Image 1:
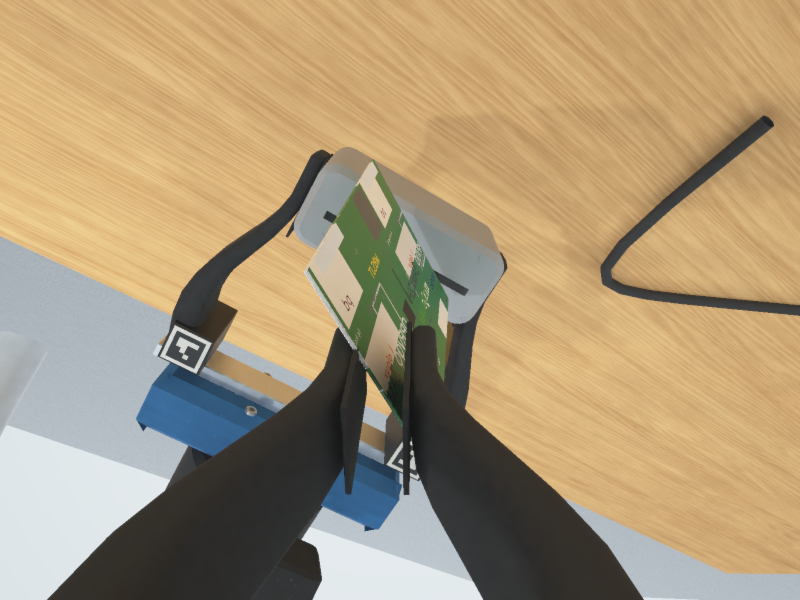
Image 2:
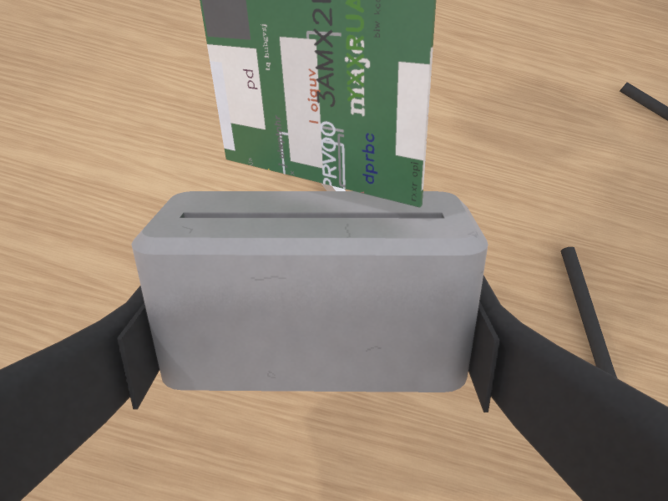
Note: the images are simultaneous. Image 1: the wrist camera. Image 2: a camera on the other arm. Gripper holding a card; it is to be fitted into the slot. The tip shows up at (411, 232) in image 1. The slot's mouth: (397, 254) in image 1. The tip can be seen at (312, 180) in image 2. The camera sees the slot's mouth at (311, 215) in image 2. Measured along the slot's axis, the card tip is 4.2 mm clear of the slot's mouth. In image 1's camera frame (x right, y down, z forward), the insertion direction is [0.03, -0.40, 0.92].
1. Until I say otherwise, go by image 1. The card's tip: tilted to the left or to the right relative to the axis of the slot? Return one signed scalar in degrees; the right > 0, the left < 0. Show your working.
Tip at (411, 232)
50 mm back along its center line: (395, 301)
If it were straight, that would be at (408, 290)
The difference has a component of 12.1 px to the left
At about 3.96 px/mm, that's 12.1 / 3.96 = 3.1 mm
Its rear end leans asin(3.1 / 50) = 4° that way, so its tip points to the right
Answer: 4
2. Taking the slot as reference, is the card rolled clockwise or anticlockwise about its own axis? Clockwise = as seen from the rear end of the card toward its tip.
Clockwise
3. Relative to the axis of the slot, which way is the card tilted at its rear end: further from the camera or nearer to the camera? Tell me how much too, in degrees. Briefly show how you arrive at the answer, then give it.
Tip at (411, 232)
50 mm back along its center line: (395, 301)
If it were straight, that would be at (408, 290)
The difference has a component of 12.0 px further from the camera
At about 3.64 px/mm, that's 12.0 / 3.64 = 3.3 mm
Its rear end leans asin(3.3 / 50) = 4° that way, so its tip points nearer to the camera
Answer: 4° further
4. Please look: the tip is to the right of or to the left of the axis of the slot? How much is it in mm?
4.2 mm right
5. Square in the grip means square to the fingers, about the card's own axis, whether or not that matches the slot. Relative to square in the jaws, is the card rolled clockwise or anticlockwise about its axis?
Anticlockwise
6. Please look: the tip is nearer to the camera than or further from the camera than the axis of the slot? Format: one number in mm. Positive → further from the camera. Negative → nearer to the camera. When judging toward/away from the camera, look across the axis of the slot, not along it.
-9.5
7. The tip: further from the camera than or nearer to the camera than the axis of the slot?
Nearer
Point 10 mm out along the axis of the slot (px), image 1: (396, 264)
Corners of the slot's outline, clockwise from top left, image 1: (326, 210), (469, 289), (464, 296), (322, 218)
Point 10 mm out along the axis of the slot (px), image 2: (310, 170)
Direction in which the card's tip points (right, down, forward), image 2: [0.03, 0.84, 0.53]
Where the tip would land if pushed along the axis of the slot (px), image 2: (313, 197)
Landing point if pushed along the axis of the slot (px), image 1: (412, 229)
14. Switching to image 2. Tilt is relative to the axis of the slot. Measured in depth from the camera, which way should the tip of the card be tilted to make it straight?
Toward the camera
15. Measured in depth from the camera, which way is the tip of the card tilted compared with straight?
Away from the camera
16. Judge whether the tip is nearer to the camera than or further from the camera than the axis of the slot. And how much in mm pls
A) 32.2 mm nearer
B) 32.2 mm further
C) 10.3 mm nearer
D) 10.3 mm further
D
